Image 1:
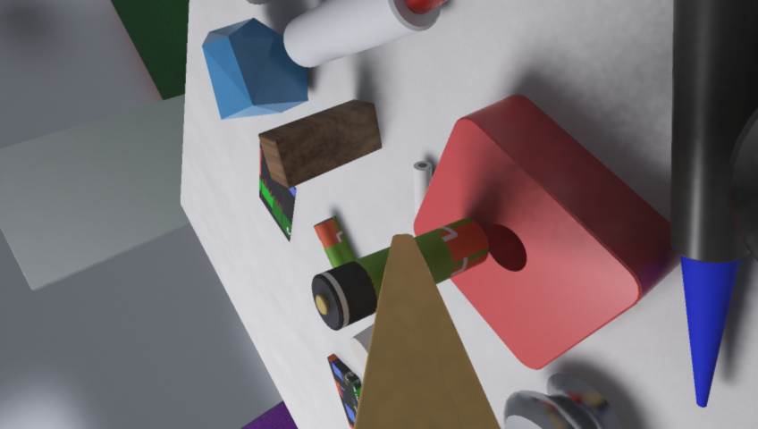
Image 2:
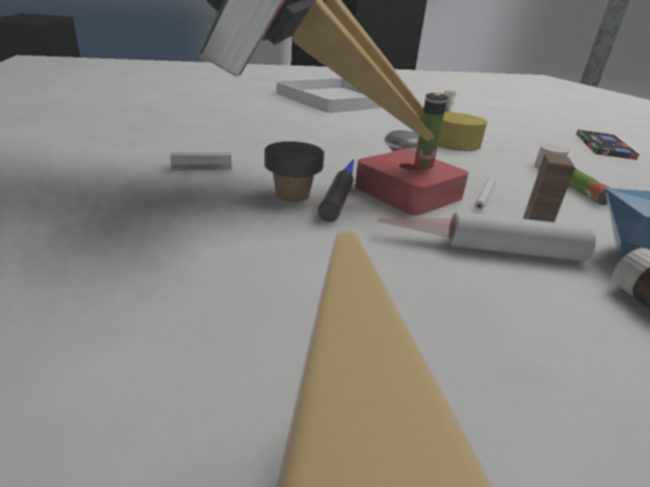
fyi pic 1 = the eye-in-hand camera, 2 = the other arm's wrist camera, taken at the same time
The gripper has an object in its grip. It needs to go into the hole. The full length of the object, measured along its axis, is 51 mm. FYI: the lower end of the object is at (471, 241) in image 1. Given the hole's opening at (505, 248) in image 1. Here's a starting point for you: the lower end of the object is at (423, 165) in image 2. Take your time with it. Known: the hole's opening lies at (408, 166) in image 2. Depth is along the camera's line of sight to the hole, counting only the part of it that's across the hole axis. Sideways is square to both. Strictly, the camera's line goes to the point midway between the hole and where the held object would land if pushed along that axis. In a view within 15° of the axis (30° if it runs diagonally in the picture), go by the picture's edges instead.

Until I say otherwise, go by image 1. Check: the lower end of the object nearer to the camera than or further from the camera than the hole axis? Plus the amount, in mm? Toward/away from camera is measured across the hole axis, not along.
further, 7.7 mm
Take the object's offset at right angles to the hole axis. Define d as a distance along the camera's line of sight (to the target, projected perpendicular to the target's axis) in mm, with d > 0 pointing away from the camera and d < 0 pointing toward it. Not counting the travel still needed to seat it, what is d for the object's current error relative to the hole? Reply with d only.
7.7
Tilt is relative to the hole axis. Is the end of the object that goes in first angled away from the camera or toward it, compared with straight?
away
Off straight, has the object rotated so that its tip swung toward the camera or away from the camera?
Away from the camera
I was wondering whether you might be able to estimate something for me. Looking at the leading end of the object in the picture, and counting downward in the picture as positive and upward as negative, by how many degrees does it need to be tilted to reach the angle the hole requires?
-6°
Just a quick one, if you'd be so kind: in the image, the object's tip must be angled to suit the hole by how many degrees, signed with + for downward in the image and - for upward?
-6°
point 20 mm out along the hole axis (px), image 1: (454, 281)
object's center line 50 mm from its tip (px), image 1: (325, 303)
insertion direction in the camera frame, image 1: [0.79, -0.41, 0.46]
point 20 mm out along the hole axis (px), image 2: (413, 139)
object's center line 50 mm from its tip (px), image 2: (436, 95)
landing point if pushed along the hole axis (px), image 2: (423, 168)
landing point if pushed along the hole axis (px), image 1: (478, 237)
